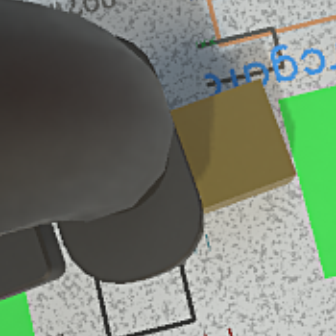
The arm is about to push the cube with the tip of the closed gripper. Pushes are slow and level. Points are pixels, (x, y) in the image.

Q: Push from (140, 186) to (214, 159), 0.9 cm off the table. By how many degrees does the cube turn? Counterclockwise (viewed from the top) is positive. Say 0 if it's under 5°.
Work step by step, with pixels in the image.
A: In the image, it goes mostly right.
The center of mass is at (229, 149).
The push's line passes through the center of mass.
Pushing right, through the center of mass, slides it with almost no turn.
Answer: 0
